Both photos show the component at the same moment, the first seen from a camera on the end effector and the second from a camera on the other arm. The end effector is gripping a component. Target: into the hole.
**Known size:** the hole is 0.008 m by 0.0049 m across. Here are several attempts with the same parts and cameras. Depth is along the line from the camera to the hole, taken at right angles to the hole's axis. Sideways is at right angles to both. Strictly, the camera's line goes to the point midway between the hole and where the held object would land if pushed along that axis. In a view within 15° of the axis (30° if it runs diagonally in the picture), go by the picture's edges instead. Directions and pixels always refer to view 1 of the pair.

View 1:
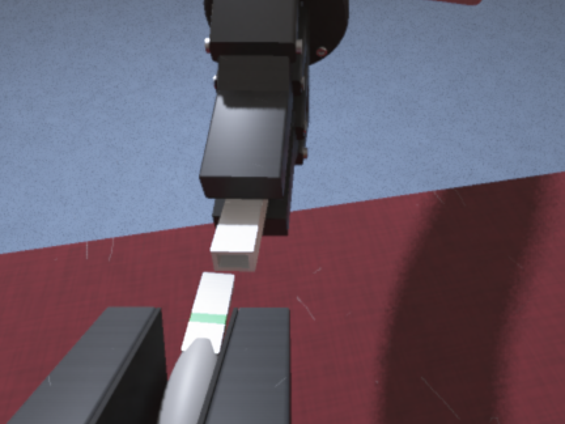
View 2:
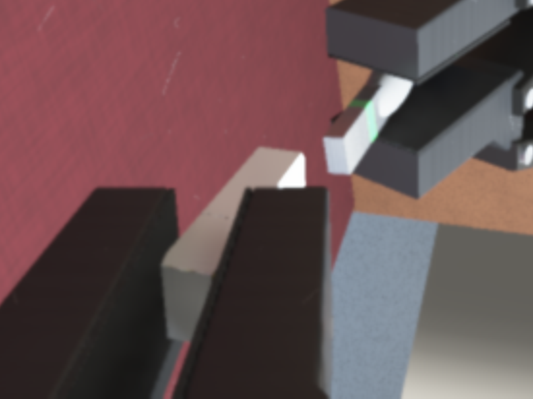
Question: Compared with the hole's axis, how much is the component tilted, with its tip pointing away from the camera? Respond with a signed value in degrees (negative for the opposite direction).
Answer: 3
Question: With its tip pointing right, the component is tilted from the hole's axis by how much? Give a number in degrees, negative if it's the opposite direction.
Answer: -1
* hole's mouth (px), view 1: (233, 261)

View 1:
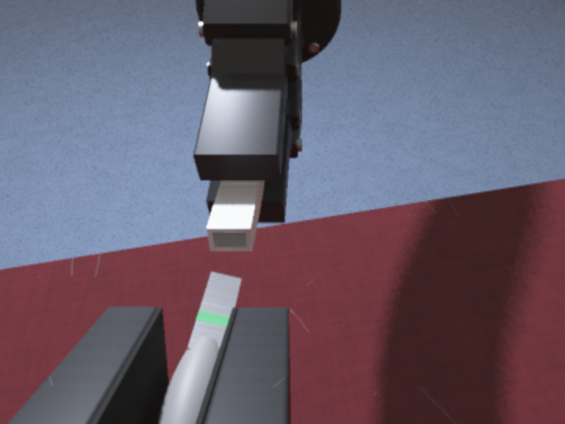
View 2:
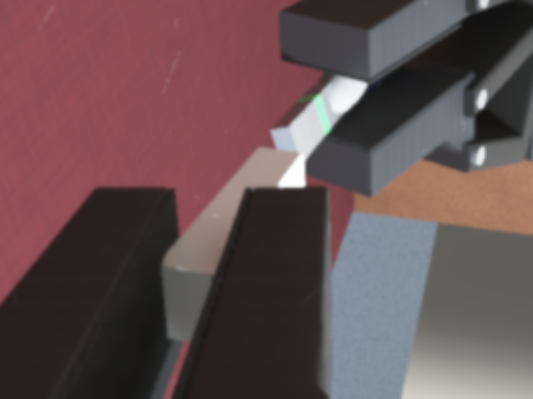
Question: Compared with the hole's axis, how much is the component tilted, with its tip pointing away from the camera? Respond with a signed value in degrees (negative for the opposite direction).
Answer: 1
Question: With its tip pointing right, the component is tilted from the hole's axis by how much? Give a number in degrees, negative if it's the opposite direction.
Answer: 2
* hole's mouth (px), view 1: (229, 240)

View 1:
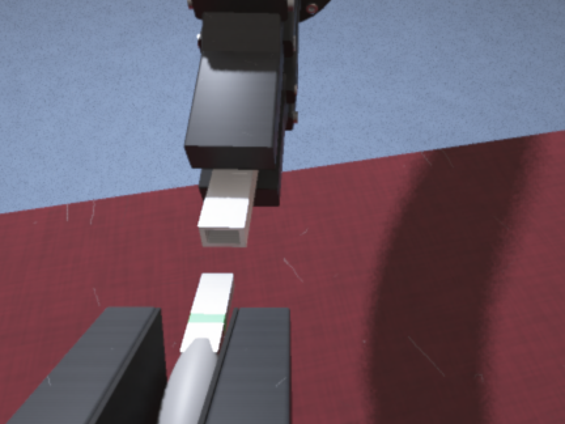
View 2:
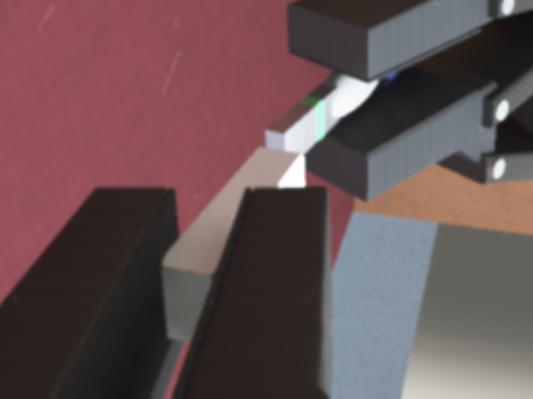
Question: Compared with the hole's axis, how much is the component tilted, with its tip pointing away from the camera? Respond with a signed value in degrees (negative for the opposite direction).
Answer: 8
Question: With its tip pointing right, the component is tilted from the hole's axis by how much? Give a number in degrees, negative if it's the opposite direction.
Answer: 2
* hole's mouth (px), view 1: (222, 236)

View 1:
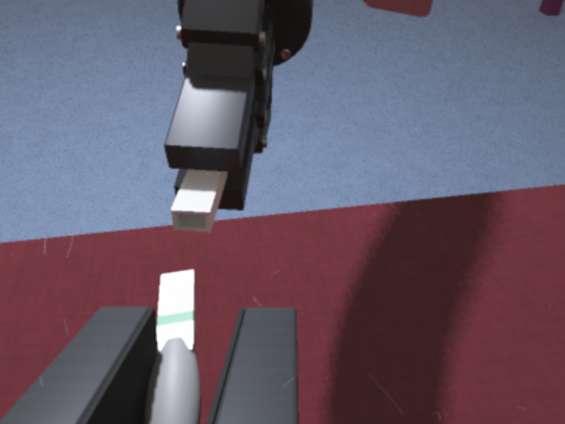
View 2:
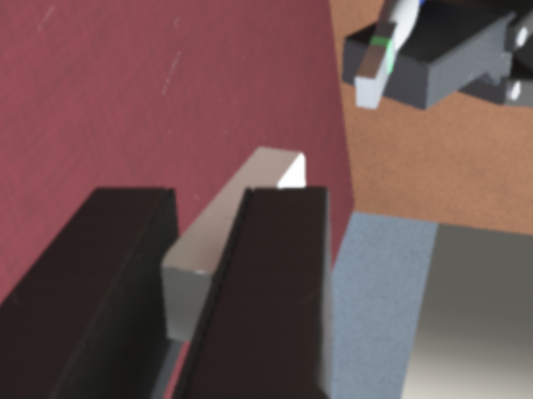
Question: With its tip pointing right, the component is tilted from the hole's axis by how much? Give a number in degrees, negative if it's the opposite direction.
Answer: -12
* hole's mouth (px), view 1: (191, 221)
